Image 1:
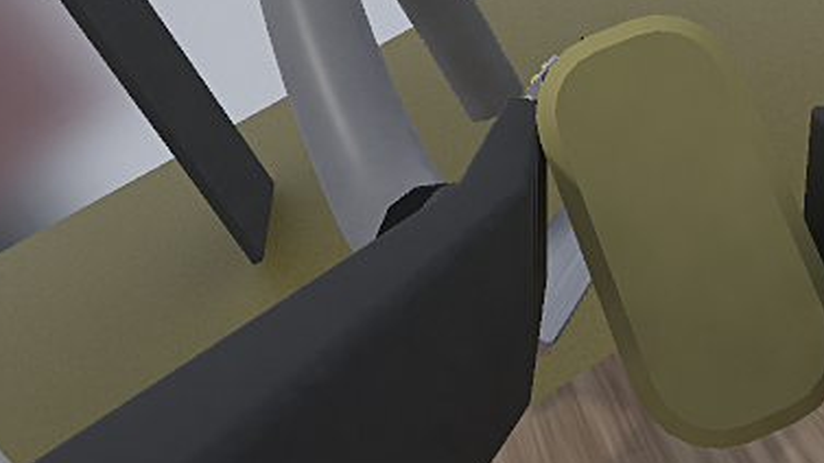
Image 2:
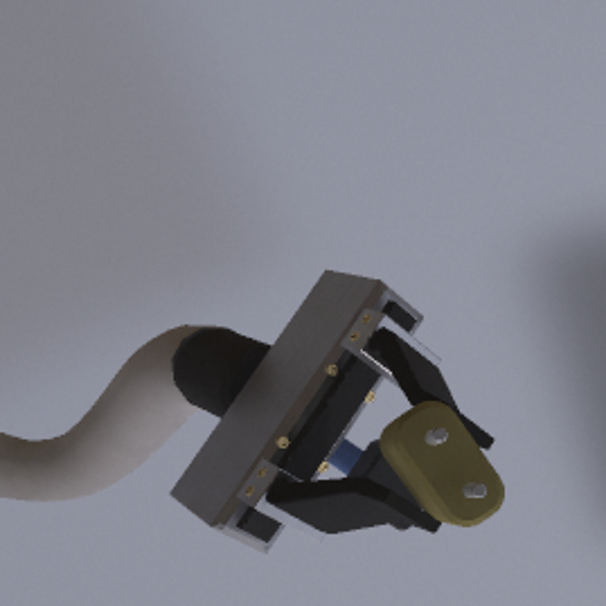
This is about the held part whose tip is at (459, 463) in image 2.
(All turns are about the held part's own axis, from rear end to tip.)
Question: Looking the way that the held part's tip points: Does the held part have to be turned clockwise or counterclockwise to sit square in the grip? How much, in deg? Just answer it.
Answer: 23 deg clockwise
